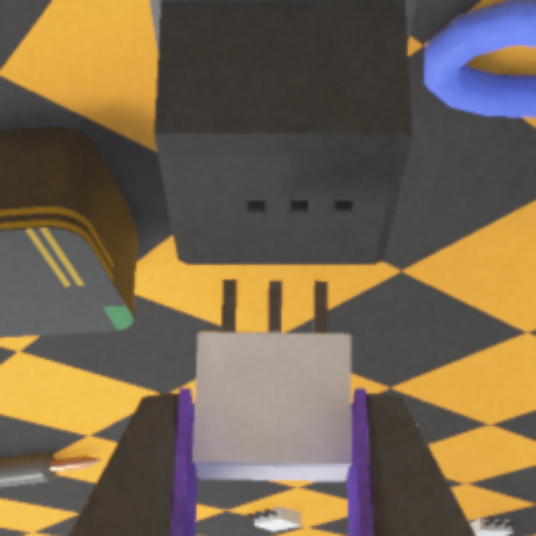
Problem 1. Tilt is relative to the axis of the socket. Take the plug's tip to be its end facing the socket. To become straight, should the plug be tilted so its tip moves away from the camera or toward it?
It should be tilted so its tip moves away from the camera.

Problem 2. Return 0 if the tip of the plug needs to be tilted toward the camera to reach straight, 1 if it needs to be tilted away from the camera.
1

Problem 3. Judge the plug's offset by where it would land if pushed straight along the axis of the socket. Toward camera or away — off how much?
0.8 mm toward the camera.

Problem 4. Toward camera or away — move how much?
0.8 mm away from the camera.

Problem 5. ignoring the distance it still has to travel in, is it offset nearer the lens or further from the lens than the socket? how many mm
nearer the lens, 0.8 mm

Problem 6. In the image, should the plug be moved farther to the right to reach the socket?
Yes

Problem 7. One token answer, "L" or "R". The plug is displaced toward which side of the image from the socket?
L

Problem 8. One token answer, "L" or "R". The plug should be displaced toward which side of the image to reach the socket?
R
